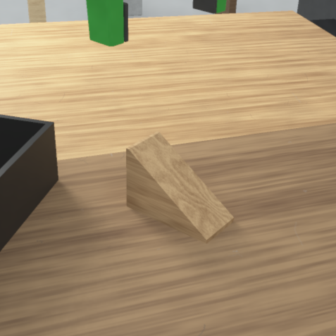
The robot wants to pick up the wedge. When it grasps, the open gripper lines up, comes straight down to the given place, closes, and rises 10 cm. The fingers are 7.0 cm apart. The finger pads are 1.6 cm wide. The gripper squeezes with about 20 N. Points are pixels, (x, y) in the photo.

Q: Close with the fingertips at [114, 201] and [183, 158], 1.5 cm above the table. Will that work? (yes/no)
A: yes
